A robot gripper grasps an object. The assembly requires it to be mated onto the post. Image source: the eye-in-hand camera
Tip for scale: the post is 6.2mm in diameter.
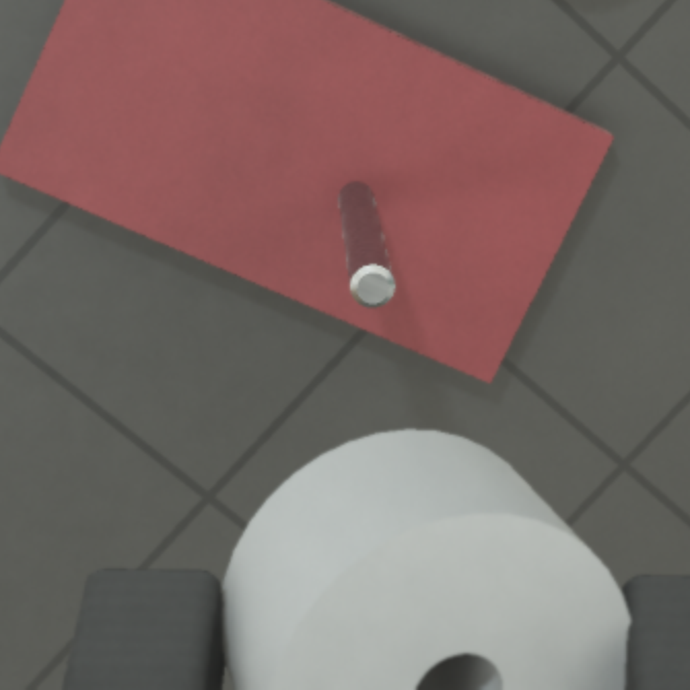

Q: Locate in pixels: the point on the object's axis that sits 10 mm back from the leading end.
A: [430, 656]

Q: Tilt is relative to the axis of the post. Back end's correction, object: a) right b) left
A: b

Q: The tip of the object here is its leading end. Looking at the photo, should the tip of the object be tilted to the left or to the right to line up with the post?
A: To the right.

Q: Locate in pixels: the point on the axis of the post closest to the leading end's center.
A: [430, 592]

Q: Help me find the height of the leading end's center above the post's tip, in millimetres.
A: 84.8 mm

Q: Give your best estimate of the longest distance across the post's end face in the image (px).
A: 32 px

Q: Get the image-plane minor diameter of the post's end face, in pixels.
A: 31 px

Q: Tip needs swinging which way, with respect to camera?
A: Away from the camera.

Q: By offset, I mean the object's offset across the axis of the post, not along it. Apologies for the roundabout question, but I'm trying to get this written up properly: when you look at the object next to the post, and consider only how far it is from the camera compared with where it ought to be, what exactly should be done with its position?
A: Move it farther from the camera

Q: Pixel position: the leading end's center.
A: [389, 592]

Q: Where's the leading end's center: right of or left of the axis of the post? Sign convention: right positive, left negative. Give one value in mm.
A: -3.2

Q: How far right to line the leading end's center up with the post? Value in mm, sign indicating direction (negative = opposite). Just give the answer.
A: 3.2

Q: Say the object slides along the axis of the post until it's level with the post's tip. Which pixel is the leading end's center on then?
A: [349, 287]

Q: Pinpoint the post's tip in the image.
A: [373, 288]

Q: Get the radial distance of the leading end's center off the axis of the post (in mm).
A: 3.3 mm
